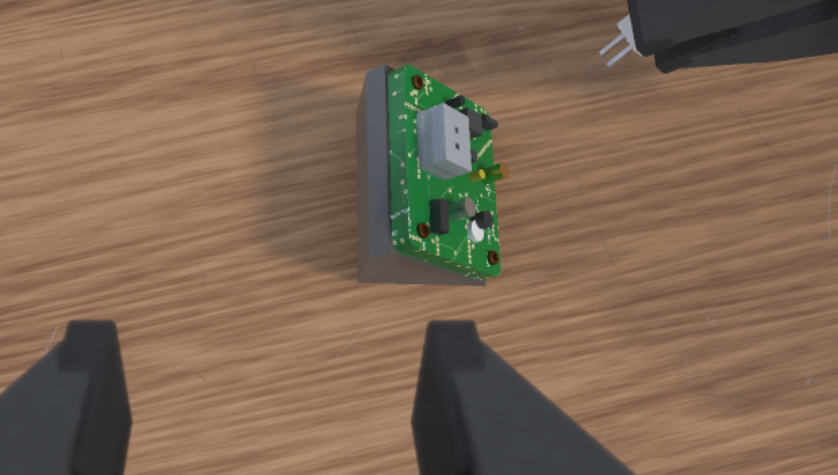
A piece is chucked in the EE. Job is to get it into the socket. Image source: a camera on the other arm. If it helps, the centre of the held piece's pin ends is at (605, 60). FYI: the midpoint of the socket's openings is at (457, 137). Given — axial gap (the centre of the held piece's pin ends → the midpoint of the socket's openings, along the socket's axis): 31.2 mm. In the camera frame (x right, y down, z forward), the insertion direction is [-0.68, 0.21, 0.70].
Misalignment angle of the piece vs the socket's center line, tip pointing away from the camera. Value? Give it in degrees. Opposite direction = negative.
-7
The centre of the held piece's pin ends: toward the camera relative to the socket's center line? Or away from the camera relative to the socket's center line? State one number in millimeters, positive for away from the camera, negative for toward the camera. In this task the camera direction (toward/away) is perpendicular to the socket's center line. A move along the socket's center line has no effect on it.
42.7
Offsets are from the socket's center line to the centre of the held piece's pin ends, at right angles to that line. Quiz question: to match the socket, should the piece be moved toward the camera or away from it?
Toward it
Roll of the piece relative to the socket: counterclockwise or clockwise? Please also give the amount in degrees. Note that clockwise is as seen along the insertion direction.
Can't tell exactly from this view: probably between 8° clockwise and 20° counterclockwise. I'd look again from closer, or from another side.
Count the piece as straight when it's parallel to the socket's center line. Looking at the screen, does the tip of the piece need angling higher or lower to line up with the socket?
Higher
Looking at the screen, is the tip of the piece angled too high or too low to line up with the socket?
Too low
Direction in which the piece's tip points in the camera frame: [-0.60, 0.53, 0.60]
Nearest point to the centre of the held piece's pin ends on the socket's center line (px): (556, 101)
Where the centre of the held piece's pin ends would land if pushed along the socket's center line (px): (513, 95)
